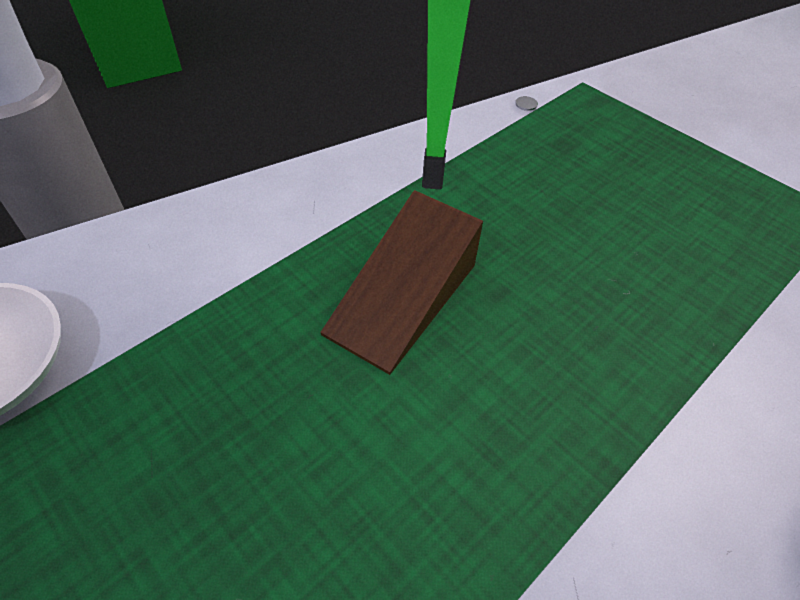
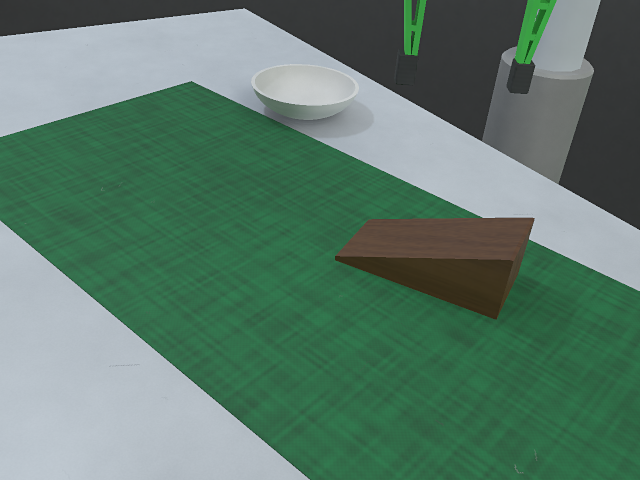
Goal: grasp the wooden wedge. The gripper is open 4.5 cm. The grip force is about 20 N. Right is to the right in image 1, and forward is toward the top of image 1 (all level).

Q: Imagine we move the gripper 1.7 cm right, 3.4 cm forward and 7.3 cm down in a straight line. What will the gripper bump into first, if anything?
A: Nothing
